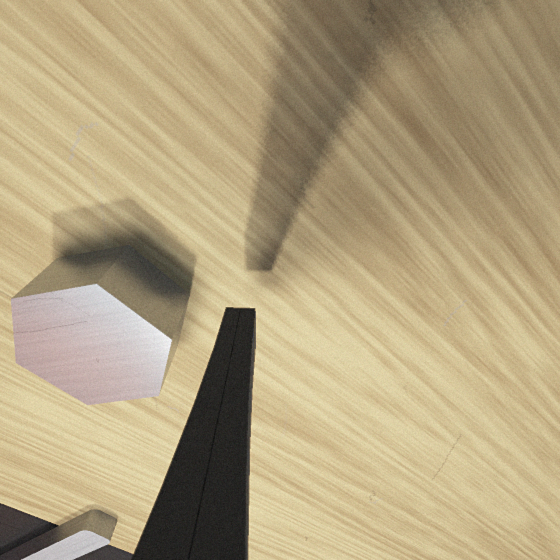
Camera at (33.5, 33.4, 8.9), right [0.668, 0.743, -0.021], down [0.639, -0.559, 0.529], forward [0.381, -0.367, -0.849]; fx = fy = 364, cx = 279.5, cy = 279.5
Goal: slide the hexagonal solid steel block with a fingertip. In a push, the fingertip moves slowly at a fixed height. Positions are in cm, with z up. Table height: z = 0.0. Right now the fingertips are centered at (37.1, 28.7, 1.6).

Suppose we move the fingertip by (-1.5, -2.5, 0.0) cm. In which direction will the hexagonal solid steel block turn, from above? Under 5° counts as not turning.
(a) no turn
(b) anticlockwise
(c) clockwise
a
